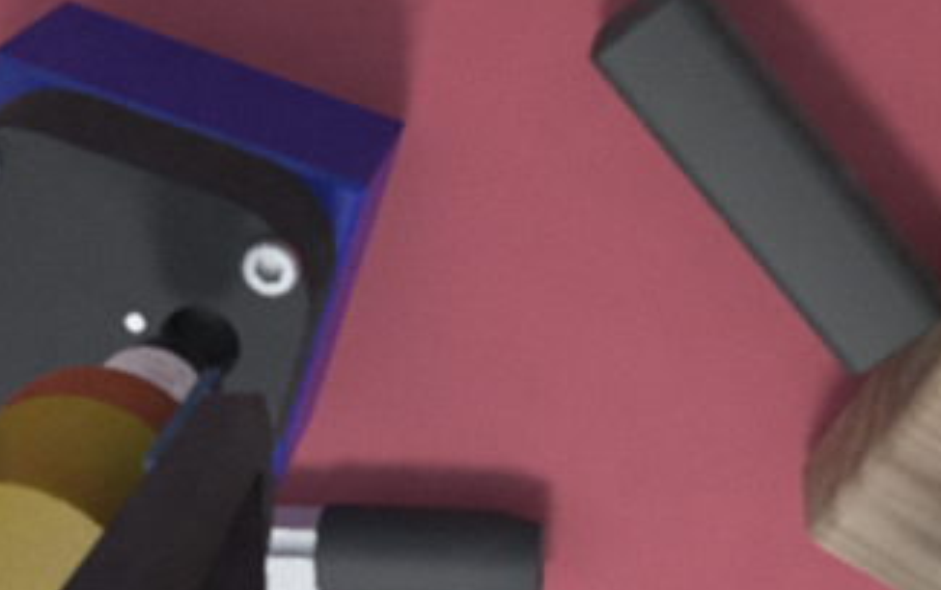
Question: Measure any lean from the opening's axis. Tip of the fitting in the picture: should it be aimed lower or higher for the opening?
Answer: higher

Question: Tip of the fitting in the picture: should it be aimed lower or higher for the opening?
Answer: higher

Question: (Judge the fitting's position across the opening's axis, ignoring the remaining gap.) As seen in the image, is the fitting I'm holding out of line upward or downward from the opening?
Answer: upward

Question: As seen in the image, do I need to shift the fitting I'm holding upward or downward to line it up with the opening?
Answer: downward

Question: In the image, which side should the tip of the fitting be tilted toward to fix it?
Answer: Right

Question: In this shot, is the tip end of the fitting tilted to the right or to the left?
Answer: It's tilted to the left.

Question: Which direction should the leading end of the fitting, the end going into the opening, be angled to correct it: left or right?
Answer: right
